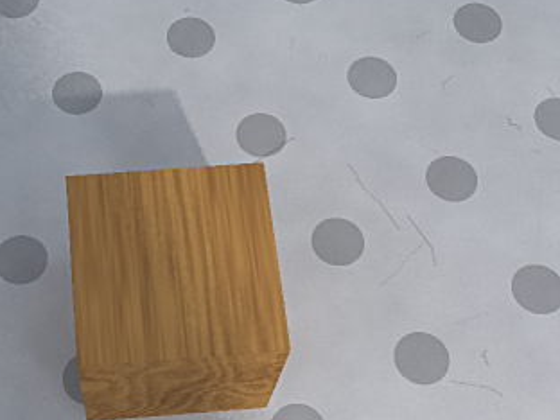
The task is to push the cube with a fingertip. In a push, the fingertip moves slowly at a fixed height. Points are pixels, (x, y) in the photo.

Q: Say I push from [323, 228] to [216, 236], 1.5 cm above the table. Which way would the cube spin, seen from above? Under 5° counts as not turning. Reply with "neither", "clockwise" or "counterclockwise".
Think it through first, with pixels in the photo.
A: In the photo, it goes mostly left.
The center of mass is at [171, 297]. Projected to the push's height, it's at [169, 315].
The push's line passes above the center of mass.
Pushing left, above the center of mass, turns it counterclockwise.
Answer: counterclockwise
